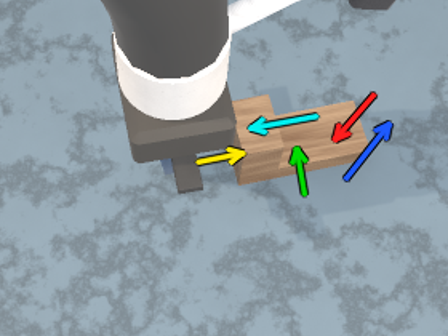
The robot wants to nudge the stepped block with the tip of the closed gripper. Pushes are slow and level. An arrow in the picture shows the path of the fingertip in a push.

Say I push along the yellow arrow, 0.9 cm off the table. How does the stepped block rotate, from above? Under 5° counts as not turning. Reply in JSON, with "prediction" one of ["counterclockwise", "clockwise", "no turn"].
{"prediction": "no turn"}
